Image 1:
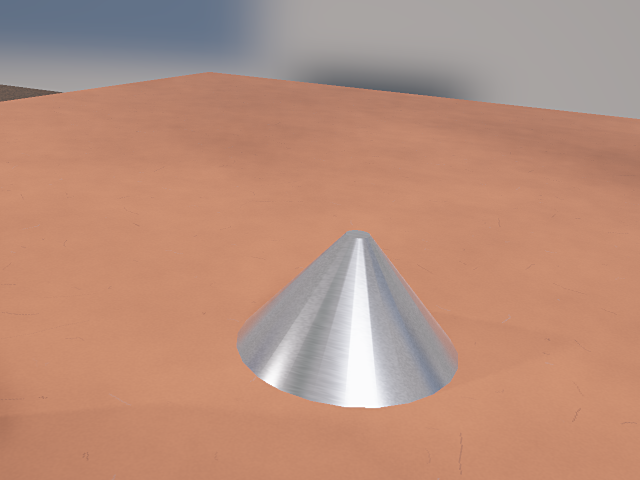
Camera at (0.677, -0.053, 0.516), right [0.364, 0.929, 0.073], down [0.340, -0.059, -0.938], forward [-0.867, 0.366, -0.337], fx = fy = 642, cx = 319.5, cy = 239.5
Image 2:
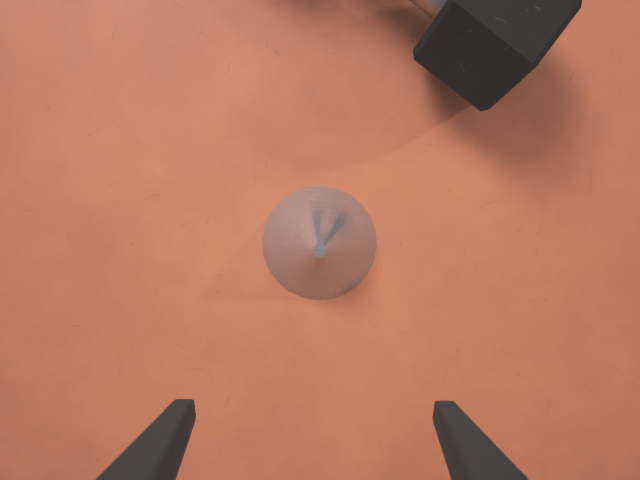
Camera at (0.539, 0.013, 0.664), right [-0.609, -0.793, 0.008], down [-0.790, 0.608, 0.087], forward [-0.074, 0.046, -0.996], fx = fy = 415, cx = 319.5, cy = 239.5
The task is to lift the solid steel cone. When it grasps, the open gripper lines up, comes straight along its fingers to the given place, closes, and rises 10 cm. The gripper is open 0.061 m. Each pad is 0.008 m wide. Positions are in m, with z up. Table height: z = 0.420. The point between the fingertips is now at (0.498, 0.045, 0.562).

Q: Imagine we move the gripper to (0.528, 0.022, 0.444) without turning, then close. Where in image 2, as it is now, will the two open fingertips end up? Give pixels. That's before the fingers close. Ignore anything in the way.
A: (258, 229) and (373, 230)

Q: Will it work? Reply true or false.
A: false
